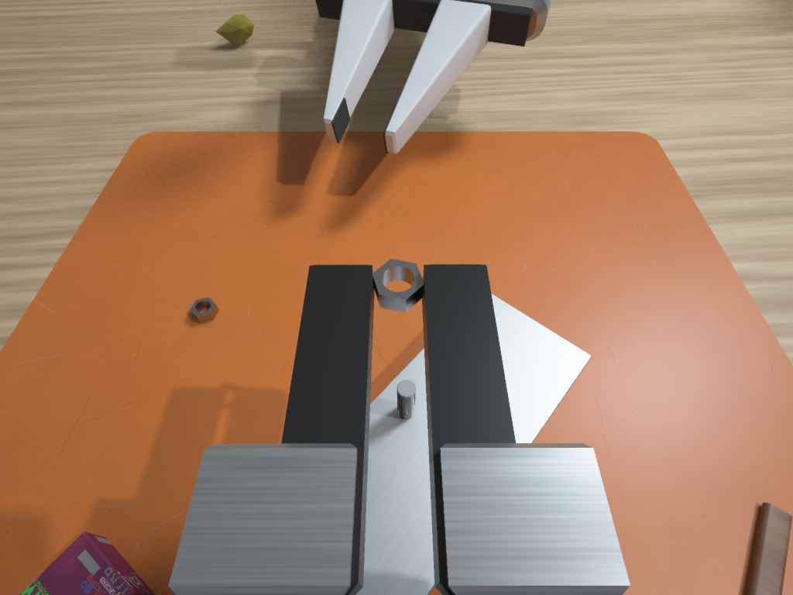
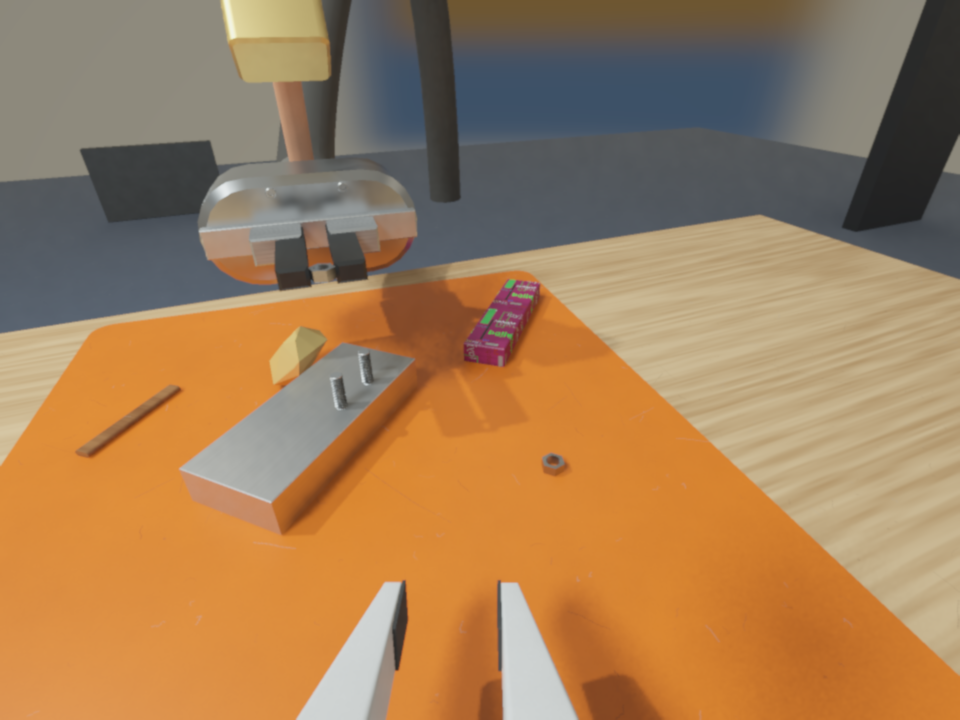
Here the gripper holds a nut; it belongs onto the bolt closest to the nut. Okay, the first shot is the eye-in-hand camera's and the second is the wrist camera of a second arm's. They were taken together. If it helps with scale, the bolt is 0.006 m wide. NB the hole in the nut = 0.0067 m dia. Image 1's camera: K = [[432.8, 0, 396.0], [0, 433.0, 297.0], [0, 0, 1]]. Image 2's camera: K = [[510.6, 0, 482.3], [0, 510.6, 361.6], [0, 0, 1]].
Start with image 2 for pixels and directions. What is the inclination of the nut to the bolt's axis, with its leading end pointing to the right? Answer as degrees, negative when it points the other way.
0
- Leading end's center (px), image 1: (398, 292)
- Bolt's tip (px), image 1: (406, 388)
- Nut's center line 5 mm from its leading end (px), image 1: (398, 278)
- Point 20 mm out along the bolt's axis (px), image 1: (407, 356)
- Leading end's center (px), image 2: (323, 278)
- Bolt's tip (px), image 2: (335, 375)
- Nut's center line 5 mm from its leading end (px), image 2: (321, 267)
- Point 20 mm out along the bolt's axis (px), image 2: (328, 338)
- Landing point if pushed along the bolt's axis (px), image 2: (341, 374)
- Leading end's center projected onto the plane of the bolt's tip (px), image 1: (398, 388)
